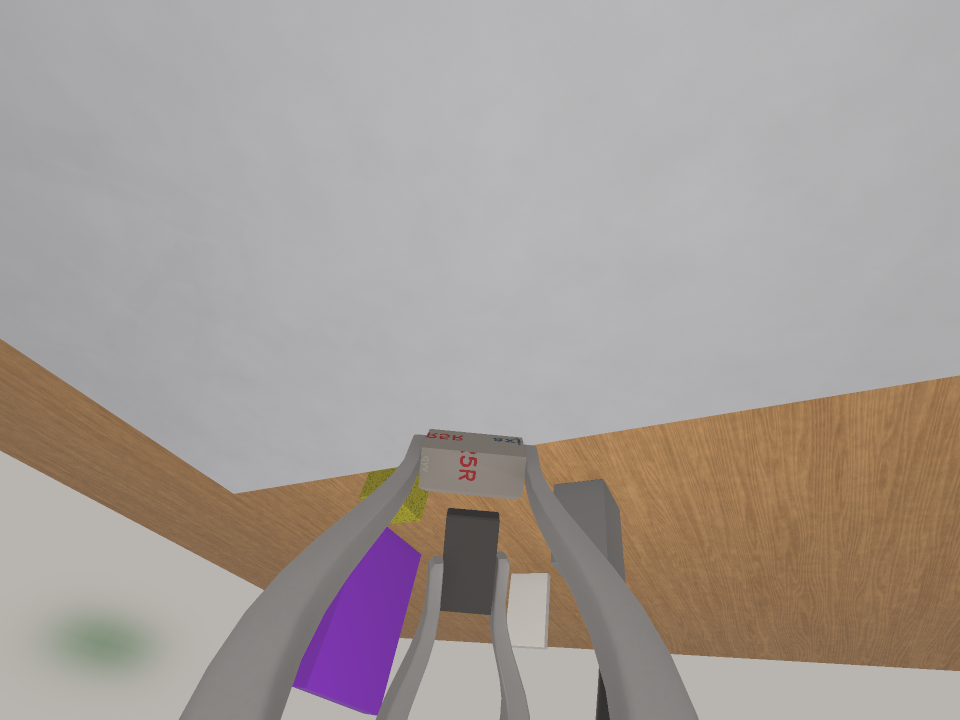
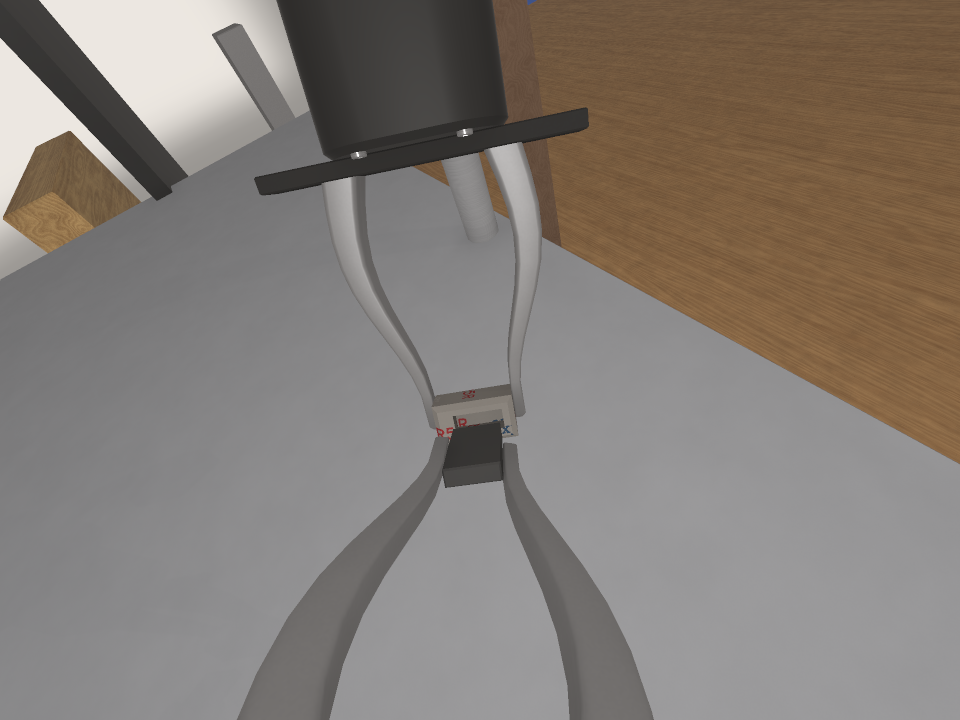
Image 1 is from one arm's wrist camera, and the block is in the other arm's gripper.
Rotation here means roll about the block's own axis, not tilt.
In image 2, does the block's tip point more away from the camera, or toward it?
Away

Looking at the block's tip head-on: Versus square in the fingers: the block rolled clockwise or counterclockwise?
Clockwise

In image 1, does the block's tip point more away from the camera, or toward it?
Toward

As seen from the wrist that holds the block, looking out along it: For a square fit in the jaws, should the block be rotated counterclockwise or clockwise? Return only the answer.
Clockwise
